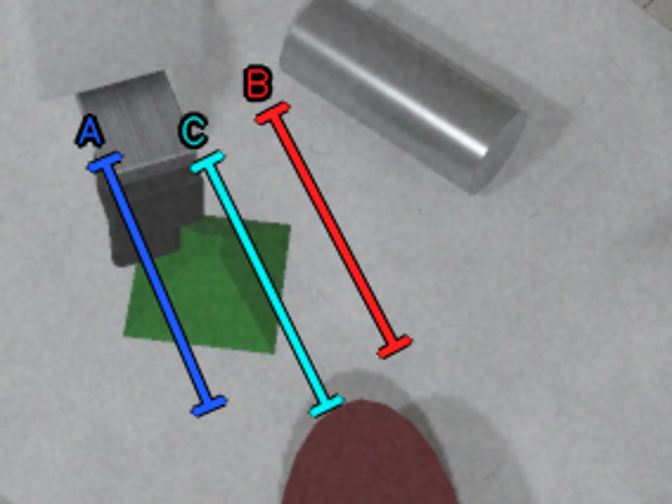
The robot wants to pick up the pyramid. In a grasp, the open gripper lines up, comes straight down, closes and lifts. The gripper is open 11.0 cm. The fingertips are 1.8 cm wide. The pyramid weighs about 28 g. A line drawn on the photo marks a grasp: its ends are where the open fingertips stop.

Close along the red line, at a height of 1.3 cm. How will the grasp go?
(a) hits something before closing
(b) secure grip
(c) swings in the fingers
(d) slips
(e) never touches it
e
